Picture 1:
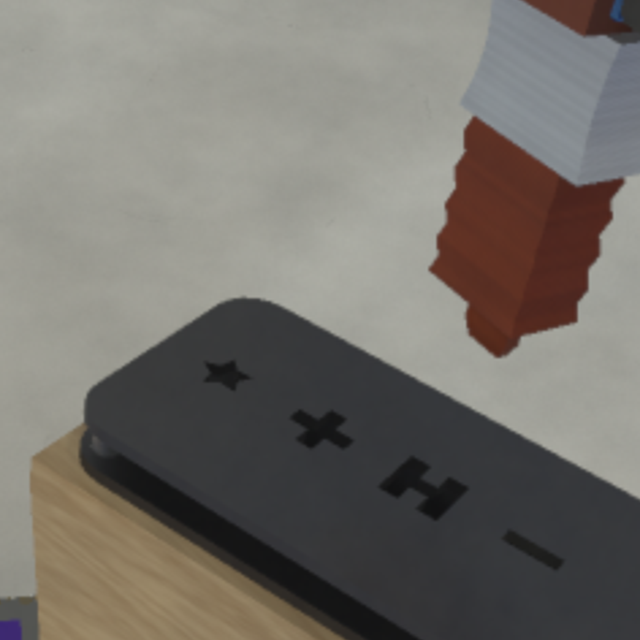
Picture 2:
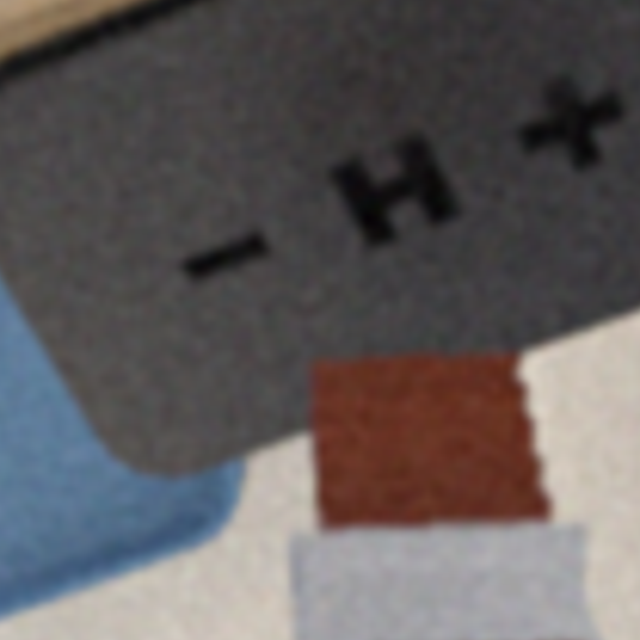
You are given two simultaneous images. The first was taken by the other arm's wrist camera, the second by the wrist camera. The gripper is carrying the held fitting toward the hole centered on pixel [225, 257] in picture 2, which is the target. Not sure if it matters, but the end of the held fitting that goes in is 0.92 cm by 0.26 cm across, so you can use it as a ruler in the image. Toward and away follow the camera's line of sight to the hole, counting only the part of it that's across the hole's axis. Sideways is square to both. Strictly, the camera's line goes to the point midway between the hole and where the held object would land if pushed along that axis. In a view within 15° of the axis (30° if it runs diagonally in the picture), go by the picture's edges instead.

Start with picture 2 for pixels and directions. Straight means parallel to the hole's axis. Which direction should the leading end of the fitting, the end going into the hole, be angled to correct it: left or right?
right
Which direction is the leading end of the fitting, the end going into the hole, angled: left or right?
left
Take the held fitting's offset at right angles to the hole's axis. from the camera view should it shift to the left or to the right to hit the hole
to the left
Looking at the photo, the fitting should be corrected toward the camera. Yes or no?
No
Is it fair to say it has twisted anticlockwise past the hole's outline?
No
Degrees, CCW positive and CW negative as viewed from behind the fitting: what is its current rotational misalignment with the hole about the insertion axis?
-23.3°
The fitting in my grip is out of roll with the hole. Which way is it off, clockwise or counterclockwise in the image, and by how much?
Clockwise, by 23.3°.
